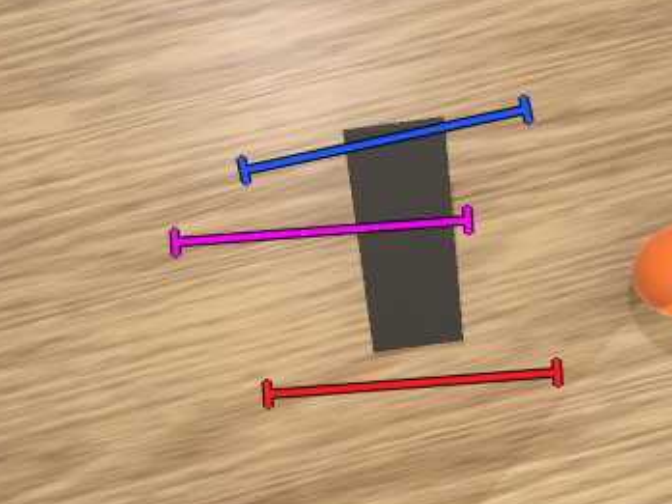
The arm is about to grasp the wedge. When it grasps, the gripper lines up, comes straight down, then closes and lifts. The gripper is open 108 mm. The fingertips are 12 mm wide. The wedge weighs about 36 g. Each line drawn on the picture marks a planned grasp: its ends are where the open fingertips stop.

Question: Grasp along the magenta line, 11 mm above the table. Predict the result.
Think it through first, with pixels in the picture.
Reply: Open fingertips: [175, 242] and [468, 220]
Way in: clear.
The fingers overlap it by 8 mm from their tips.
Width at the pads: 34 mm
Once gripped, the pads press on it head-on.
Weight: about 36 g
Center of mass: [402, 216], 4 mm horizontally from the middle of where it's gripped
The pads can hold that.
Answer: It's held firmly, and lifts cleanly.
